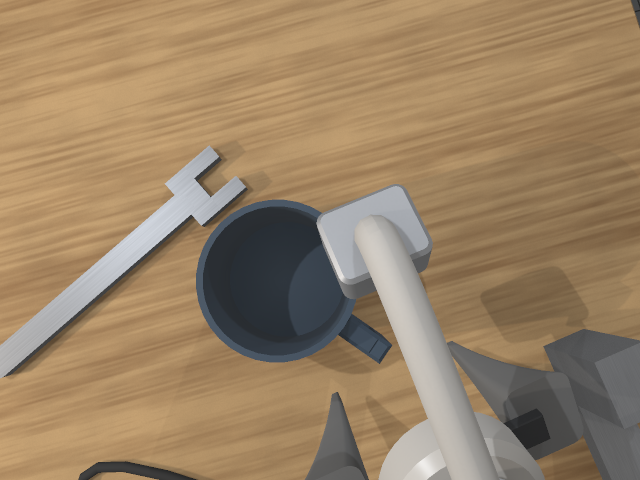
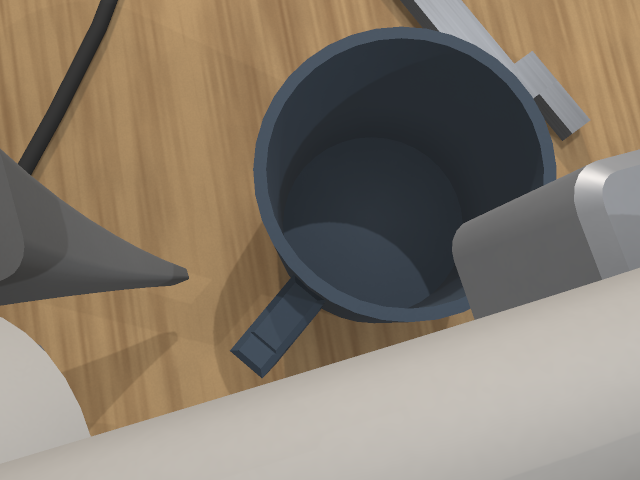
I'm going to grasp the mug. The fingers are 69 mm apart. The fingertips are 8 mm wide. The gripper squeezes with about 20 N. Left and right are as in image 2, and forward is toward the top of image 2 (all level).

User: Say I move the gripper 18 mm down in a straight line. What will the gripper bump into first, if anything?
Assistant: Nothing
